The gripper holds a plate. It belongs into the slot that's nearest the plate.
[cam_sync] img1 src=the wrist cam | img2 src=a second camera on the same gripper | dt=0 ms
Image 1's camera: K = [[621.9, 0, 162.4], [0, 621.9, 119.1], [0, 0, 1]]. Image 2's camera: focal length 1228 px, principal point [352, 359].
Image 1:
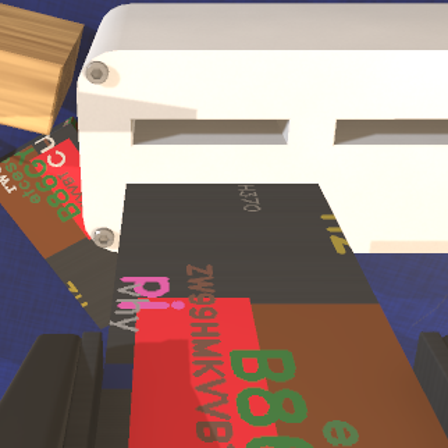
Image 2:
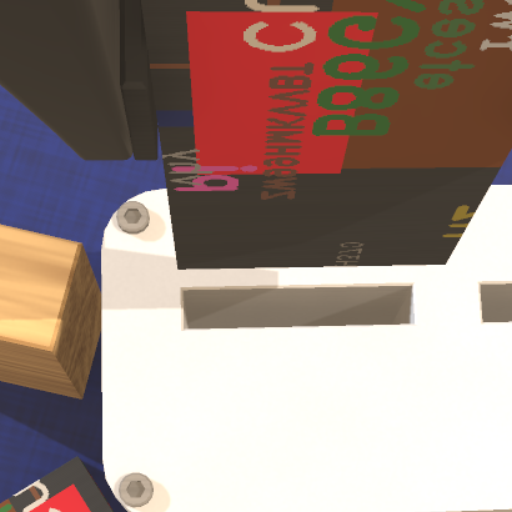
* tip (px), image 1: [221, 196]
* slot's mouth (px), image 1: [210, 132]
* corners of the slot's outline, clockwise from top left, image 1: [132, 120], [289, 120], [287, 145], [132, 145]
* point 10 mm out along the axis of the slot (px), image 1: [213, 149]
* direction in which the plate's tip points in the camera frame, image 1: [0.00, -0.36, 0.93]
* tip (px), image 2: [312, 247]
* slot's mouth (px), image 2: [299, 306]
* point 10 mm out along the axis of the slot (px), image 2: [303, 291]
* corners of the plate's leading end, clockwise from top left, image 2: [176, 229], [442, 225], [445, 265], [177, 269]
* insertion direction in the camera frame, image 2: [-0.10, 0.21, 0.97]
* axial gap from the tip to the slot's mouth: 33.6 mm
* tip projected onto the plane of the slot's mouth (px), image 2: [299, 306]
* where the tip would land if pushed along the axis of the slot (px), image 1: [210, 132]

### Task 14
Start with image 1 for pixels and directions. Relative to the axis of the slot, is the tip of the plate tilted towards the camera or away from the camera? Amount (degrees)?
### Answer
away, 0.6 deg
